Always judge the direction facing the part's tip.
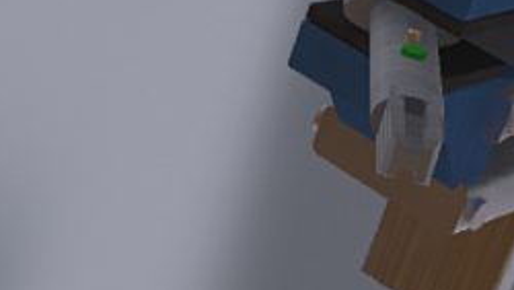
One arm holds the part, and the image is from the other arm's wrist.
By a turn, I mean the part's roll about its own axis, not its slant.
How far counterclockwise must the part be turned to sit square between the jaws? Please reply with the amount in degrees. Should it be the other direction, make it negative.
-4
